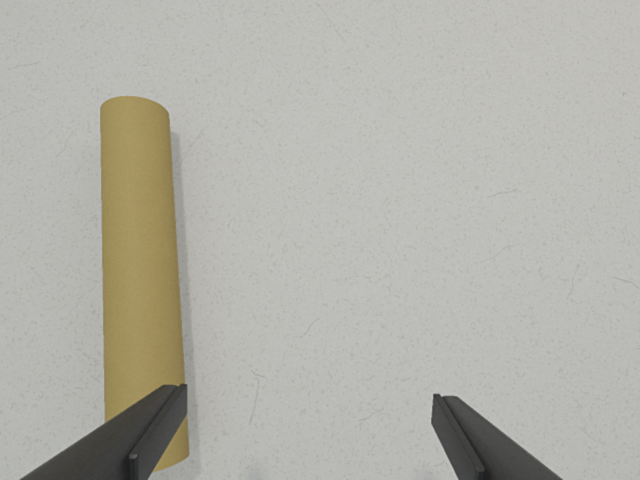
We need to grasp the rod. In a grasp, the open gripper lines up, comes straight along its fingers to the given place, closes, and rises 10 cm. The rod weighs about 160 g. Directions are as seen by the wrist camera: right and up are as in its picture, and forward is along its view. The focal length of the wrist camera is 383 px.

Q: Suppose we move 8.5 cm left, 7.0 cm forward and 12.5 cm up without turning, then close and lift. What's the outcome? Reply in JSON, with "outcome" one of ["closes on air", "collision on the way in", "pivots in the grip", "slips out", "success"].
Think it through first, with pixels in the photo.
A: Open fingertips: (58, 71) and (208, 78)
Their height above the table: 5.3 cm
Way in: clear.
Between the pads: nothing. They close 4.7 cm to the side of it.
Answer: {"outcome": "closes on air"}

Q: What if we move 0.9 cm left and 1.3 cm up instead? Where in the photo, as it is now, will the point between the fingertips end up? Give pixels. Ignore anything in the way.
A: (280, 358)
